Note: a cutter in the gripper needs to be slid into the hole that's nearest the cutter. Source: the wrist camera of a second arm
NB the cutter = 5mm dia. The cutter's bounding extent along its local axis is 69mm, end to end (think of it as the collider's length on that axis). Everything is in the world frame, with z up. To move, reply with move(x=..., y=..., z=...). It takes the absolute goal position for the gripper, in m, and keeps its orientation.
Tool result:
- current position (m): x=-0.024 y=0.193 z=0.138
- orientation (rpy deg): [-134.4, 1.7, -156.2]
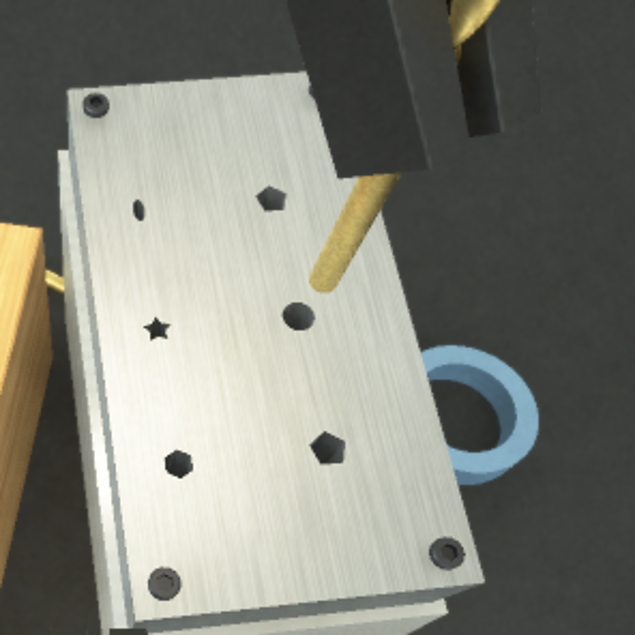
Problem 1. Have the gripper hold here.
move(x=-0.024, y=0.193, z=0.138)
